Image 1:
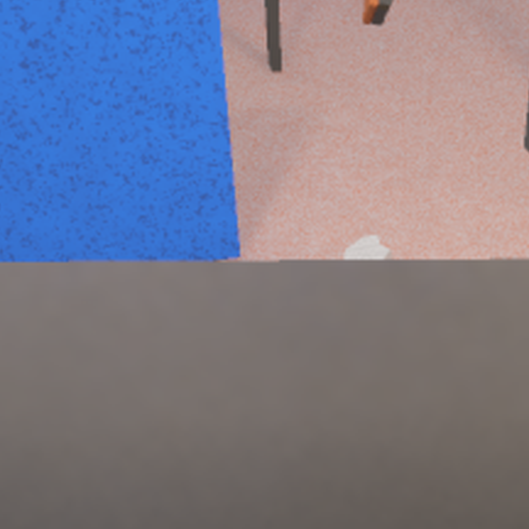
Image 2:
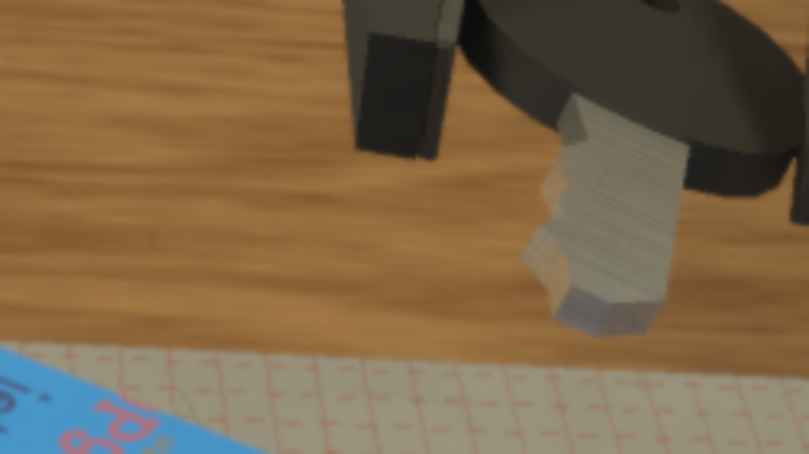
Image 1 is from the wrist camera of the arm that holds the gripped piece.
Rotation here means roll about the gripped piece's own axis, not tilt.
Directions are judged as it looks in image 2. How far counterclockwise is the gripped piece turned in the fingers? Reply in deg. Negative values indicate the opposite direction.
-14.9
